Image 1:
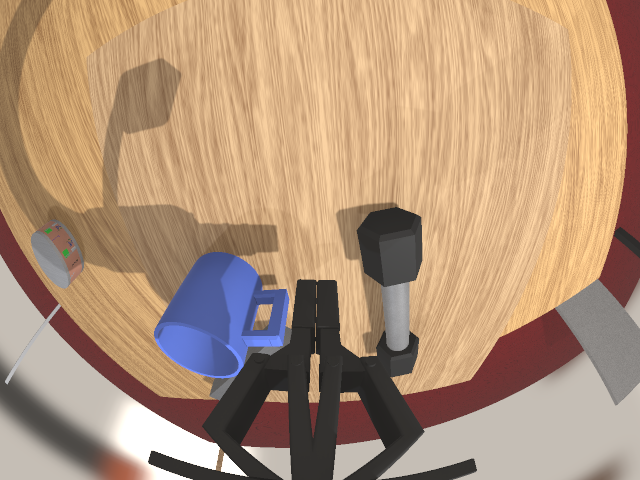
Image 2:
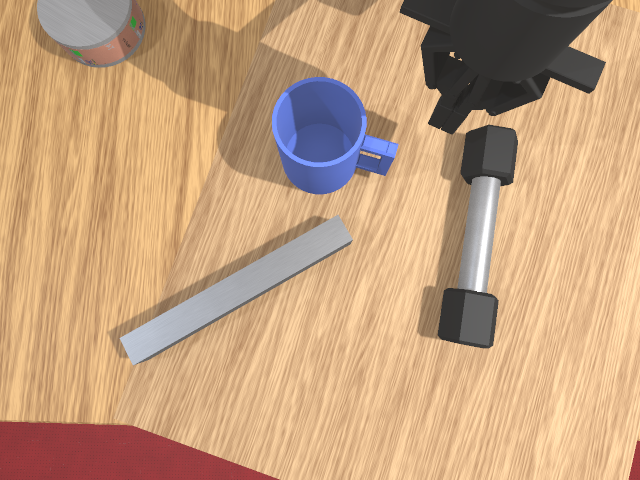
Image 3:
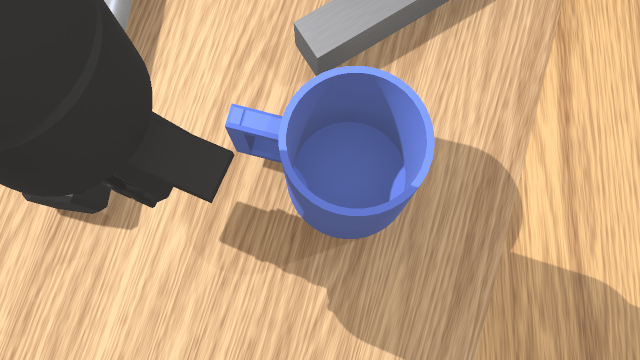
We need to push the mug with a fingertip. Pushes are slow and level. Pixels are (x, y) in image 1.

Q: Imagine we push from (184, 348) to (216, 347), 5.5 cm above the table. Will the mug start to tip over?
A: No
